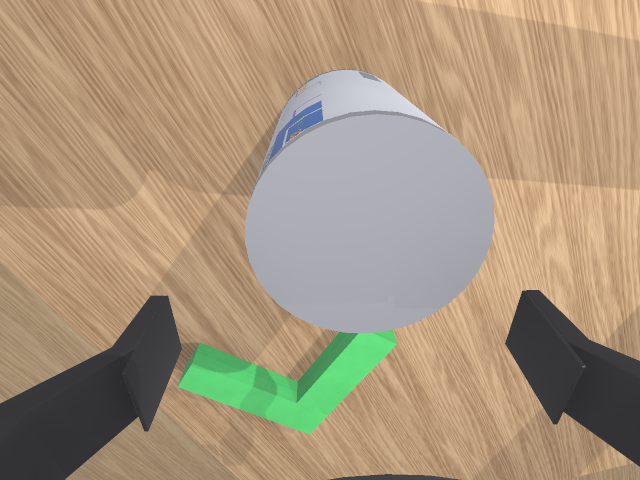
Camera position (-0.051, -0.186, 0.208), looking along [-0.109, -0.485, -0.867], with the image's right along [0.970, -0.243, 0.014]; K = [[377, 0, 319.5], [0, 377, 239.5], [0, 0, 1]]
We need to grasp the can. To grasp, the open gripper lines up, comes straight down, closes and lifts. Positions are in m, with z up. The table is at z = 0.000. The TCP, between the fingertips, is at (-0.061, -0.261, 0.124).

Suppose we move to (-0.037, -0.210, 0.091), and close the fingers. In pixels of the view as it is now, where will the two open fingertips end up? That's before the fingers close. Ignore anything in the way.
(214, 104) and (546, 100)

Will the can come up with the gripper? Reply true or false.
false

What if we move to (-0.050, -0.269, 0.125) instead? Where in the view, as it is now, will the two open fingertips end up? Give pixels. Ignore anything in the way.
(221, 339) and (552, 334)

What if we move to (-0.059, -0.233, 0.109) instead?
(160, 214) and (498, 210)

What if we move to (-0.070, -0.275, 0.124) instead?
(170, 363) and (484, 358)

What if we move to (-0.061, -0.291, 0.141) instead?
(201, 438) and (538, 432)
